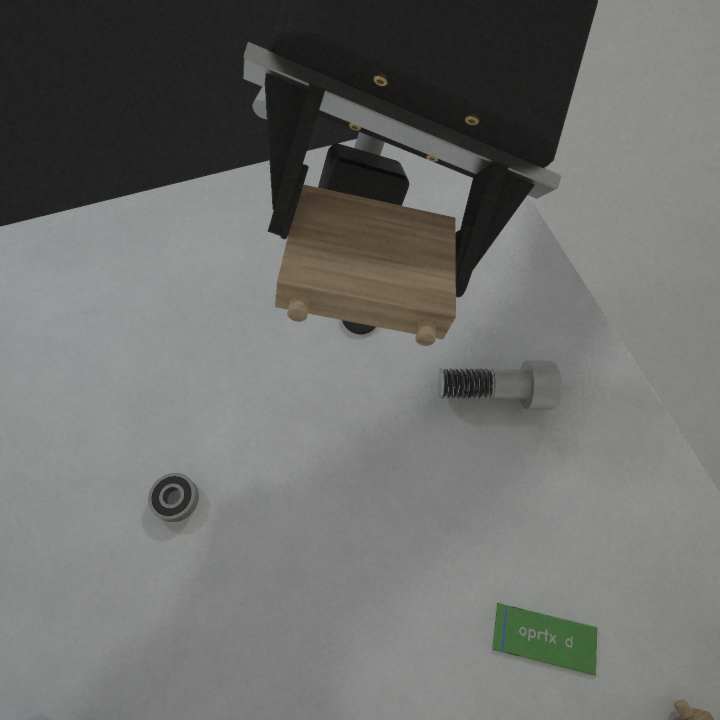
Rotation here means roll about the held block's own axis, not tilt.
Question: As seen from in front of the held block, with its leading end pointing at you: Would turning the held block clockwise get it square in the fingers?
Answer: yes

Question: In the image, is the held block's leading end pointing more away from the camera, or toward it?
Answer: toward
